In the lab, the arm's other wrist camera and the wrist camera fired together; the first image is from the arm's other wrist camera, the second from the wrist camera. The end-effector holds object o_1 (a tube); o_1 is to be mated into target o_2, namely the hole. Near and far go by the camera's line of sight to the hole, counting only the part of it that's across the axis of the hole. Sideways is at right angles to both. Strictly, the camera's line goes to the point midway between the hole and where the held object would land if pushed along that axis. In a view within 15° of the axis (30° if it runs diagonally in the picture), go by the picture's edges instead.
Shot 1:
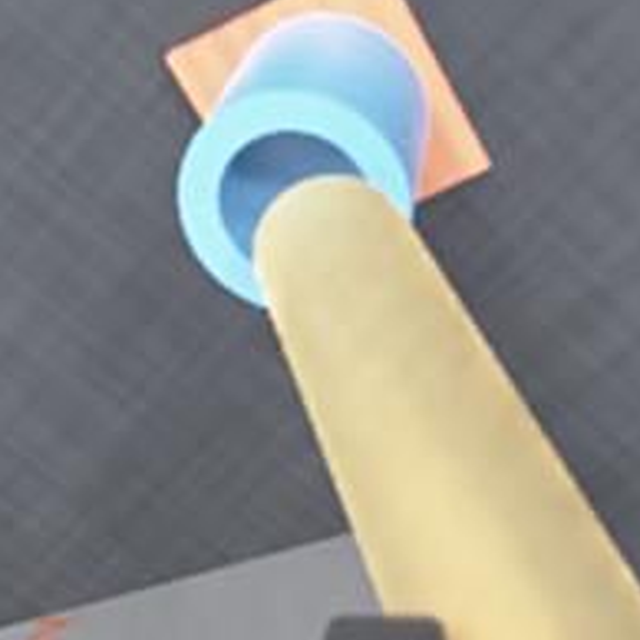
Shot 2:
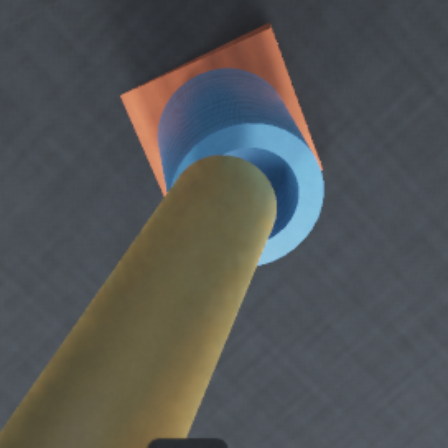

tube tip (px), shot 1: (334, 252)
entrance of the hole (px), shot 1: (295, 206)
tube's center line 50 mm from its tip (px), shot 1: (427, 439)
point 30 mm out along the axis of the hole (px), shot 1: (259, 298)
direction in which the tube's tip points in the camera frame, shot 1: [-0.32, -0.48, 0.81]
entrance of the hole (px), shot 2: (246, 197)
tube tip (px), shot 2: (222, 206)
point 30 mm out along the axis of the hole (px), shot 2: (269, 261)
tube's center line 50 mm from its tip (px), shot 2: (159, 321)
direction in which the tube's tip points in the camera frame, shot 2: [0.32, -0.45, 0.83]
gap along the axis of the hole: 11 mm
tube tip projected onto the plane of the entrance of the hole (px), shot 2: (216, 186)
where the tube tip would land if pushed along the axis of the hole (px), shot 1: (343, 221)
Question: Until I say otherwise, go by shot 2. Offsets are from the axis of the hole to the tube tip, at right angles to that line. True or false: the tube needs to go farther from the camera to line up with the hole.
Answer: True
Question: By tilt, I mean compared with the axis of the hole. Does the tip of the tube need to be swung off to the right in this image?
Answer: No.
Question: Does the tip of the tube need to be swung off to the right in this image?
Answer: No.
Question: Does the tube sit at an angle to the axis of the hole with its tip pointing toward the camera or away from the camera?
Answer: away
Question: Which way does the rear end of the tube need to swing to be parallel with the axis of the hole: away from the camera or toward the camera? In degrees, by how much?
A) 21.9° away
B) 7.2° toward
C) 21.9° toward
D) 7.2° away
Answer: D
